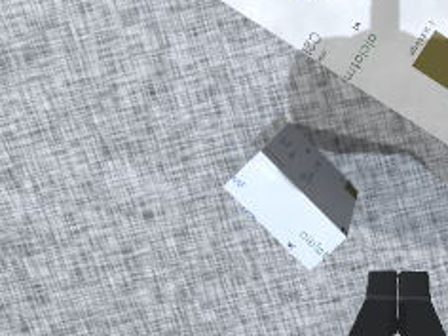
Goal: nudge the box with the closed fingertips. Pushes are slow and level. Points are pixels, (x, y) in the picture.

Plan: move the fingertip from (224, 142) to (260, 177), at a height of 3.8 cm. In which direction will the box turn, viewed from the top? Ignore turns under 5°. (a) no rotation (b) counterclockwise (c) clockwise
b
